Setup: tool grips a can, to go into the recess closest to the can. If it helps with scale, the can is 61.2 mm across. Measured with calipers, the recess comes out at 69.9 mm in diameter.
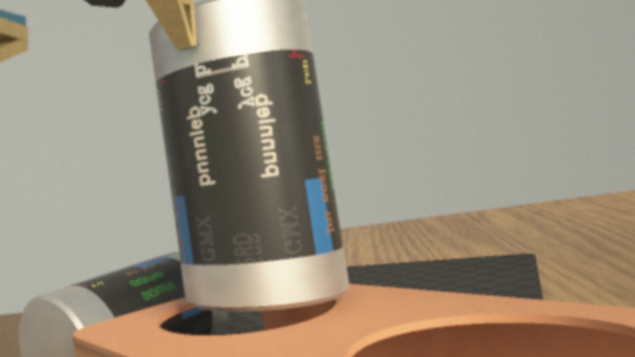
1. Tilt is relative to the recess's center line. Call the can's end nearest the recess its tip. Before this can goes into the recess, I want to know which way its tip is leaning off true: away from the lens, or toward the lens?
Toward the lens

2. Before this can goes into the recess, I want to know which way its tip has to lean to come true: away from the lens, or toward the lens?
Away from the lens

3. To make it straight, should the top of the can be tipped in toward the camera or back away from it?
It should be tipped 3 degrees in toward the camera.

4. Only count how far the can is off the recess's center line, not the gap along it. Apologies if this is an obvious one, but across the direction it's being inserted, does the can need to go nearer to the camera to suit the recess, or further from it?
further

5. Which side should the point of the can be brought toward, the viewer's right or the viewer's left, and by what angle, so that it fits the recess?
The viewer's right, 3°

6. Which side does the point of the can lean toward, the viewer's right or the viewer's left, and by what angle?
The viewer's left, 3°

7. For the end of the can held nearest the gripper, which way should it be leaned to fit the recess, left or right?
left

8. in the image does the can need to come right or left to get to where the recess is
left

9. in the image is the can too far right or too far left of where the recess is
too far right

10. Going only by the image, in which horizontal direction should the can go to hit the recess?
Leftward
